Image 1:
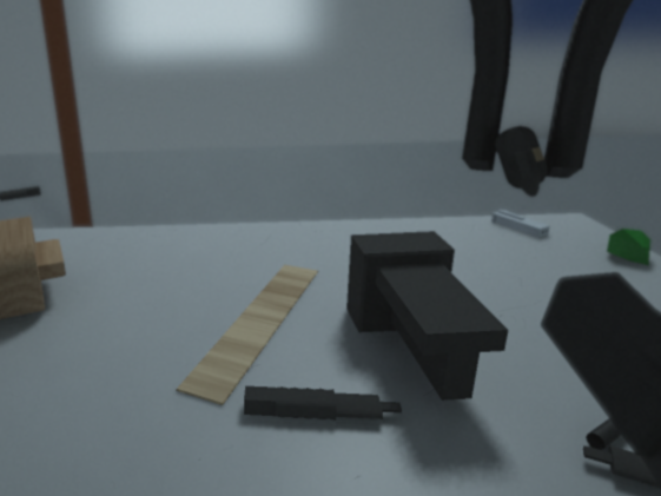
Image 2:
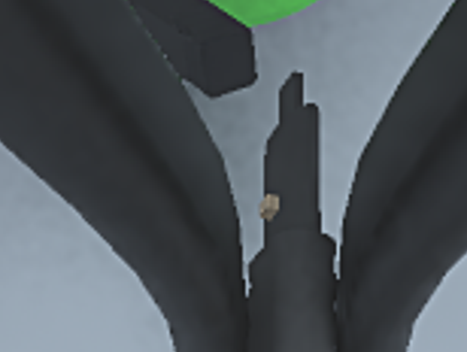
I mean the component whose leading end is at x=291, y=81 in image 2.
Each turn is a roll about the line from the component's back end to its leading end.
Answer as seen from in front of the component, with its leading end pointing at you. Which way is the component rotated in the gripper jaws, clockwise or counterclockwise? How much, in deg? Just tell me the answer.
counterclockwise, 25 deg
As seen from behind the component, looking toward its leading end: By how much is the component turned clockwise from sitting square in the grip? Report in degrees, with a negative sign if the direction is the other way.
+25
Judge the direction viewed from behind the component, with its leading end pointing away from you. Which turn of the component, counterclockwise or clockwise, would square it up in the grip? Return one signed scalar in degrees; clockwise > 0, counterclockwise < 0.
-25
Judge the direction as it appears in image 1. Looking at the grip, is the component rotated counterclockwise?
yes
